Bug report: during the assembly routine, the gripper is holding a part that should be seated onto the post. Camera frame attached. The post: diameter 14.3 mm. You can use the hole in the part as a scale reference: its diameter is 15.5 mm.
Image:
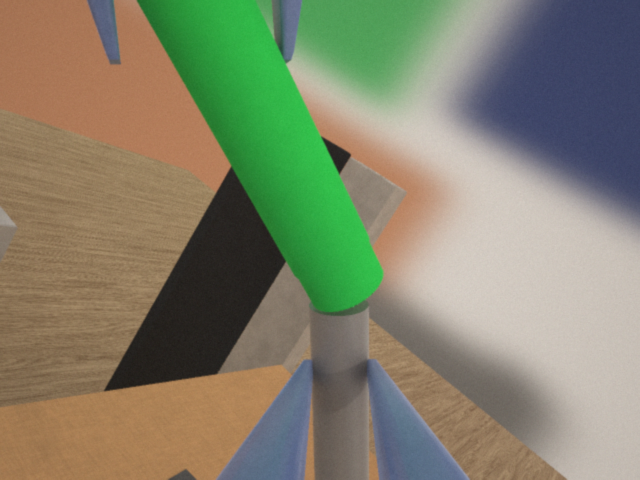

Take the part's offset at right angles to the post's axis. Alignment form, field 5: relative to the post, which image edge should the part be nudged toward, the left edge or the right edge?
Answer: Left edge
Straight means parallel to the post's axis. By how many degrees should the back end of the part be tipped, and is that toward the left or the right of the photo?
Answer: 23°, toward the right.
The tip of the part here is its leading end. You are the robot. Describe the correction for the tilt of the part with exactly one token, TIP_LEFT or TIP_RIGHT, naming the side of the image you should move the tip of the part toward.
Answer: TIP_LEFT
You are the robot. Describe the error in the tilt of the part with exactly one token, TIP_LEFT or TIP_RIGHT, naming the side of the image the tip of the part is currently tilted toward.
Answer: TIP_RIGHT
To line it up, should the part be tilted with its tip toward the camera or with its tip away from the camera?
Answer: Tilt it 13° with its tip toward the camera.
